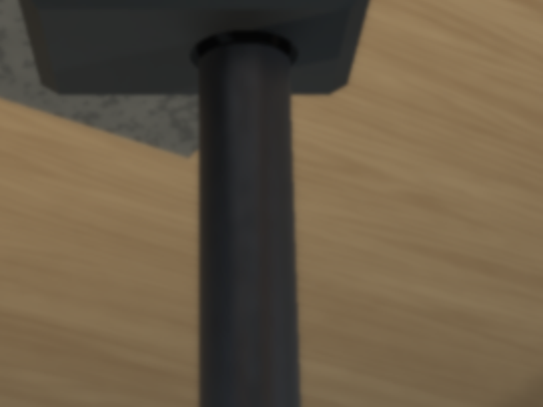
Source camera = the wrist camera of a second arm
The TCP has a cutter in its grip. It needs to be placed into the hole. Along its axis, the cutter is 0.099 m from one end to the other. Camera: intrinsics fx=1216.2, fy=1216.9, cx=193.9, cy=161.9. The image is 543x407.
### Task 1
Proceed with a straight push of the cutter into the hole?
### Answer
Yes. It's lined up and straight, so push it straight in.
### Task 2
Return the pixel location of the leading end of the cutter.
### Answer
(243, 56)
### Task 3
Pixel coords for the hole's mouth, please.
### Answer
(243, 55)
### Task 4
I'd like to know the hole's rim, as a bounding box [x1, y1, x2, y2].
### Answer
[197, 33, 291, 76]
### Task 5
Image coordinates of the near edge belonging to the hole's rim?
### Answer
(243, 33)
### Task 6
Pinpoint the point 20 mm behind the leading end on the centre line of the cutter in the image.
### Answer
(247, 235)
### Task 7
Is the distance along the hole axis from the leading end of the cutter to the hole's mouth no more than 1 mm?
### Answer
Yes
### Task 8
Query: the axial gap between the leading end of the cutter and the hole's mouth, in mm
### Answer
0.2
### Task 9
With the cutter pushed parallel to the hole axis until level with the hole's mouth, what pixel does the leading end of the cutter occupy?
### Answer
(243, 55)
